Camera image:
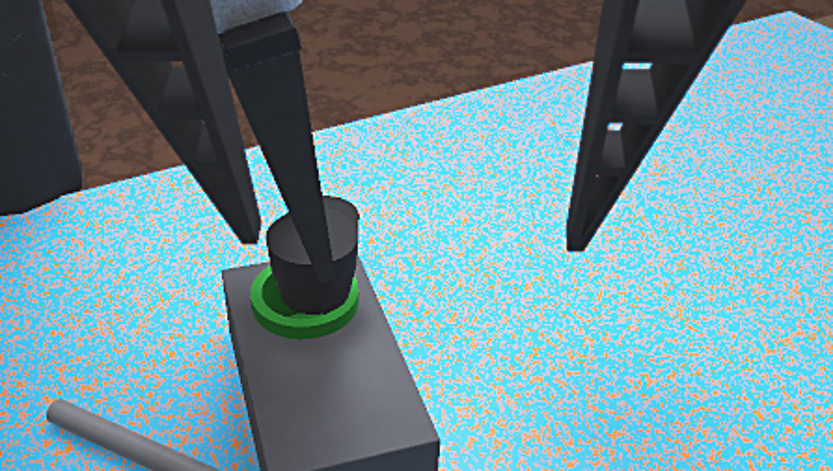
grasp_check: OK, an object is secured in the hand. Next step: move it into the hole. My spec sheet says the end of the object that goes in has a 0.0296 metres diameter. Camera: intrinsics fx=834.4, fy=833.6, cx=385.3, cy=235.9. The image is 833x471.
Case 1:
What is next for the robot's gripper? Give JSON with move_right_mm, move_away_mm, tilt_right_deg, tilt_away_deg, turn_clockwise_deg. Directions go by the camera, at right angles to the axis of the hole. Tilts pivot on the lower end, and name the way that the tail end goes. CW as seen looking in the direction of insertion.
{"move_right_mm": -3.7, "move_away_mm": 1.4, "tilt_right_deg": 0, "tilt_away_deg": 0, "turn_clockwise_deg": 0}
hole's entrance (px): [304, 289]
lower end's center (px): [315, 291]
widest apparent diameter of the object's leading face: 69 px
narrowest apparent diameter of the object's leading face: 45 px
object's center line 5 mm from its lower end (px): [314, 280]
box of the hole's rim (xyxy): [261, 262, 346, 318]
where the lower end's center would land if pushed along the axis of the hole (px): [315, 291]
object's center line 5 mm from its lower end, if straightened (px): [314, 280]
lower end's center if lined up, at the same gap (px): [304, 289]
